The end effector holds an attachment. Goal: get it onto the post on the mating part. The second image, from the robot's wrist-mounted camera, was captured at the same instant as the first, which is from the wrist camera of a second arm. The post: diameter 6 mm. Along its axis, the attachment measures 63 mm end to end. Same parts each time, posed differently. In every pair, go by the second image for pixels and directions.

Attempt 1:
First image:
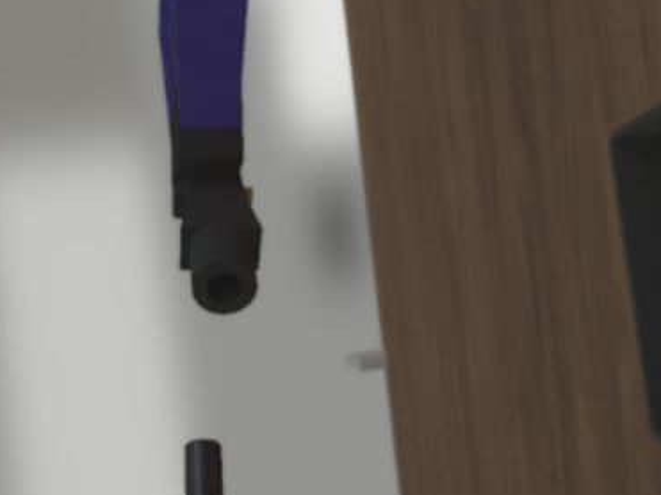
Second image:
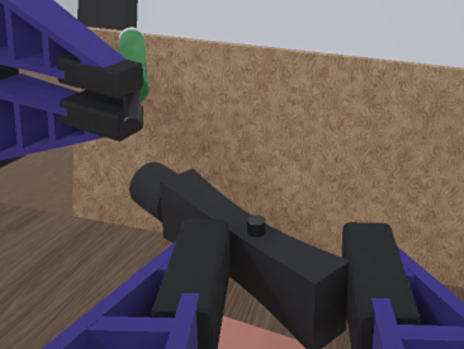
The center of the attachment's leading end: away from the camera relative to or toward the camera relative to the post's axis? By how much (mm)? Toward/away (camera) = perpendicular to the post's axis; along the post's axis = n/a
5 mm away
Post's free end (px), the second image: x=132, y=125

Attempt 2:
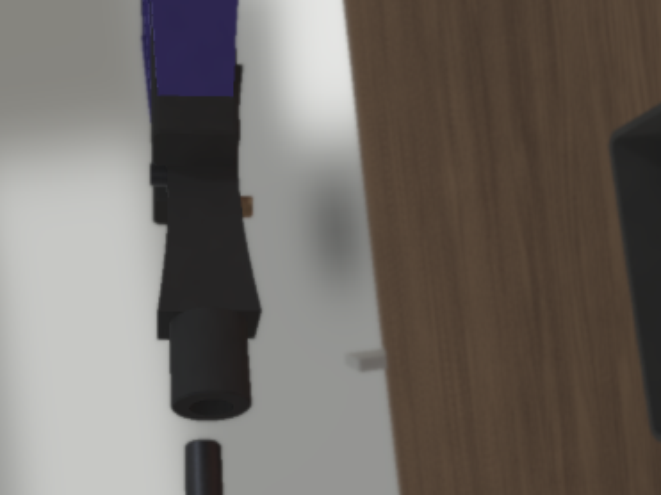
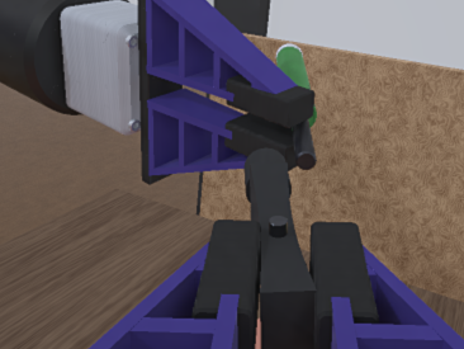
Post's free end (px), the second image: x=306, y=161

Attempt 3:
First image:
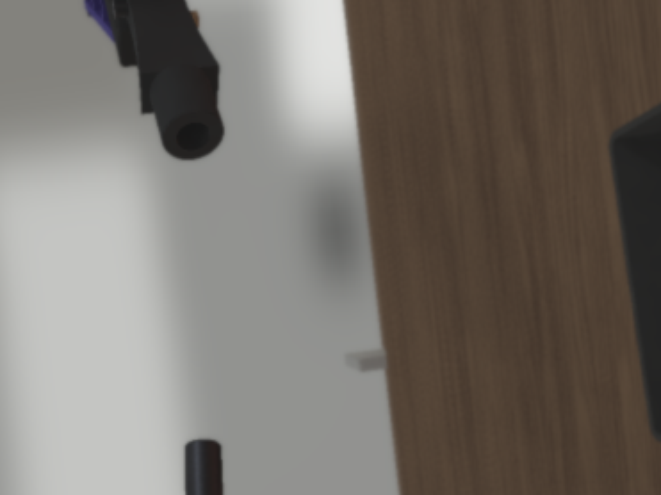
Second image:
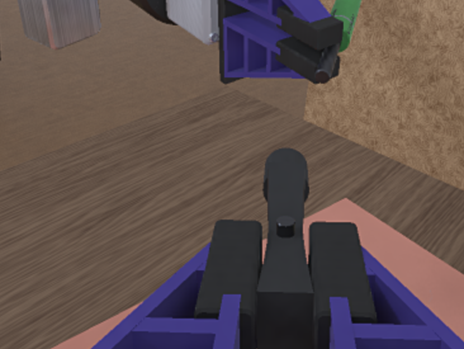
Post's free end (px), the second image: x=322, y=77

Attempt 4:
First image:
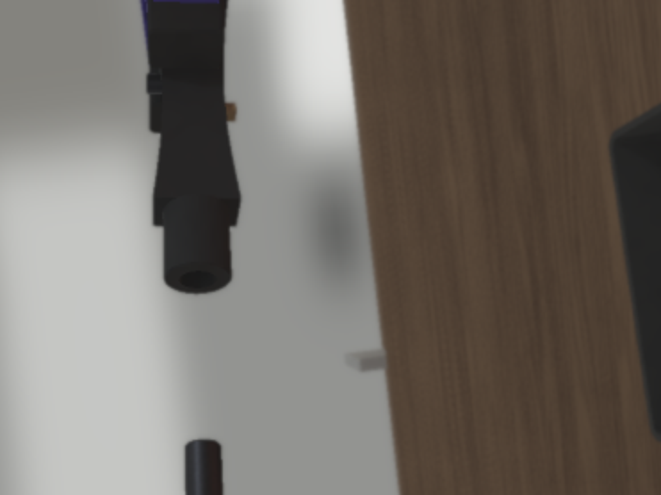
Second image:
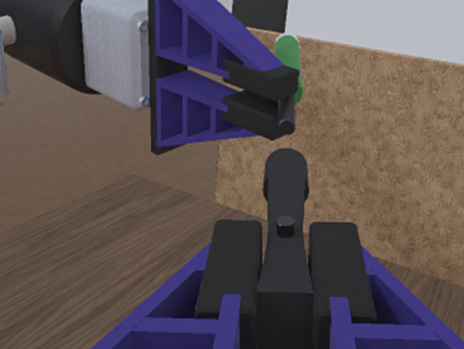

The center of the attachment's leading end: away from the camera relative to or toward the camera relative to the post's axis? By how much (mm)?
0 mm
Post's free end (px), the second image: x=286, y=127
